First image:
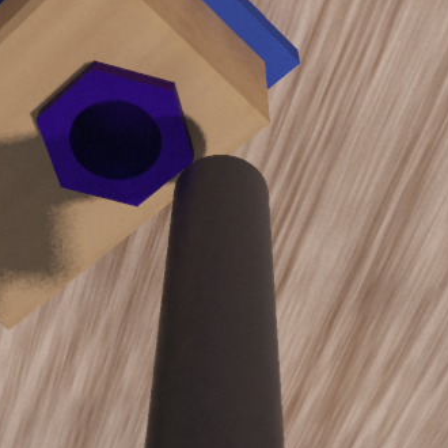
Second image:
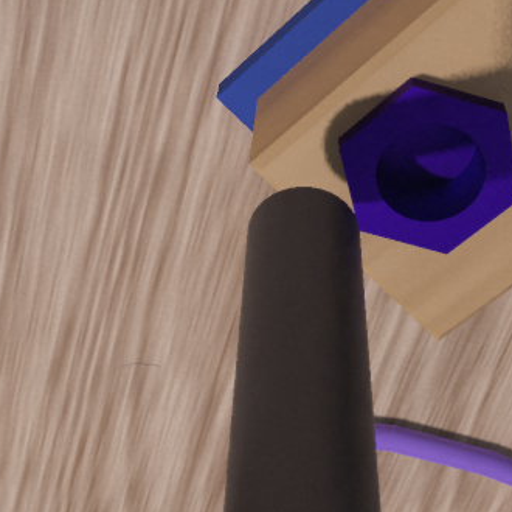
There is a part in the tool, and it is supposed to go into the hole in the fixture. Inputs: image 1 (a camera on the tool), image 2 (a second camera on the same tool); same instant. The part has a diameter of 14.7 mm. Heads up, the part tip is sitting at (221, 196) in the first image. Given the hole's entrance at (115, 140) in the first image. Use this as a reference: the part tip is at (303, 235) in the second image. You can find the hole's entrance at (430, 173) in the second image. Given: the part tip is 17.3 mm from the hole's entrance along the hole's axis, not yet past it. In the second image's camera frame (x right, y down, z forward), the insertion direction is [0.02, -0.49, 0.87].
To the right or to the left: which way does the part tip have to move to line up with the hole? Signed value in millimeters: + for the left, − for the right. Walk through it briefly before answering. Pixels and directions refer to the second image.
Tip at (303, 235), hole at (430, 173)
Gap along the axis ≈ 17.3 mm
Pushed straight in, it lands at (305, 174)
Its miss has a component of 125.1 px to the left
Scale that way ≈ 6.93 px/mm
Offset = 125.1 / 6.93 = 18.1 mm
So: -18.1
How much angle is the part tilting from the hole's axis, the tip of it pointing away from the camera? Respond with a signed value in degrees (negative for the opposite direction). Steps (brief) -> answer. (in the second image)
If it were straight, the part would be seen about 30° from end-on
It's seen about 33° from end-on
Its tail end leans 33 - 30 = 3° further from the camera, so its tip points nearer to the camera
So: -3
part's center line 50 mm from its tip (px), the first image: (214, 434)
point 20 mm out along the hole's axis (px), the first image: (102, 206)
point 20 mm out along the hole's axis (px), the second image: (444, 244)
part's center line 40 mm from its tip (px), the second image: (302, 454)
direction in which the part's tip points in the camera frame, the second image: [0.01, -0.53, 0.85]
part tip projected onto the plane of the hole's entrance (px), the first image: (221, 140)
